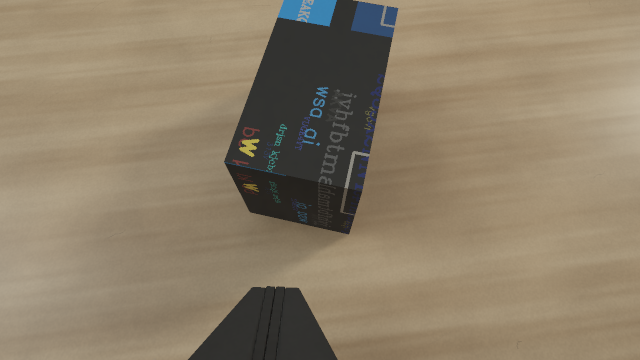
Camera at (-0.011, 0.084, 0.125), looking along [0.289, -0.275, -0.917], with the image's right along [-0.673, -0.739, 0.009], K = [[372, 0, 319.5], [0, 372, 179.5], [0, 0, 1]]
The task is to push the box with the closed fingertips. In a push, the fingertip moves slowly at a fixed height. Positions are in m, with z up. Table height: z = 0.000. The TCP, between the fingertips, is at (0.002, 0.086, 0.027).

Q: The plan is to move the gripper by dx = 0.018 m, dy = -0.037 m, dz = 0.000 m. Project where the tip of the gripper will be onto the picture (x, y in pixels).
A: (334, 169)

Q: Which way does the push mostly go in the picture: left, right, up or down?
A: up

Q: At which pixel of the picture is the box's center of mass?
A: (319, 116)

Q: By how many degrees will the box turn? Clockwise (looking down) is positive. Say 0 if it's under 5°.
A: -11
